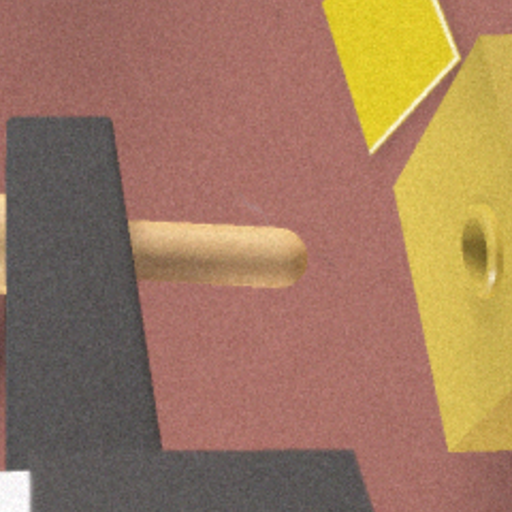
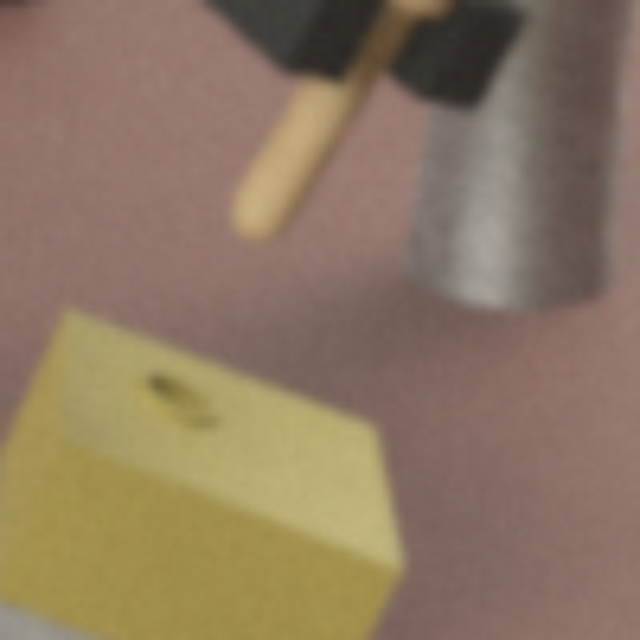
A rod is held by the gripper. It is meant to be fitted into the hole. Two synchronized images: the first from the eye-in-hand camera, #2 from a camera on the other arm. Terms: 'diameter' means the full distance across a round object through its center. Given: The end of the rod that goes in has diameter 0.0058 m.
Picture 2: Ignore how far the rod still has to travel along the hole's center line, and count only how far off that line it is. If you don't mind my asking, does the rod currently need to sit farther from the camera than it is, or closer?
closer
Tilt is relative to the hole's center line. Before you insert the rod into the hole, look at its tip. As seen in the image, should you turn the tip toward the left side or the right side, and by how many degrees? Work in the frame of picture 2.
The right side, 5 degrees
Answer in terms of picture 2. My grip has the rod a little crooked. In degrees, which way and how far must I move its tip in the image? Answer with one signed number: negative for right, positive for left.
-5°
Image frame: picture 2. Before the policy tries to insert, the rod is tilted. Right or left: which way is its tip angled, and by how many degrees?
Left, 5 degrees
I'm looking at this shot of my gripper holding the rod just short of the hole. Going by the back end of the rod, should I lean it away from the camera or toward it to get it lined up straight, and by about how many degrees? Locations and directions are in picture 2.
Away from the camera, 5°
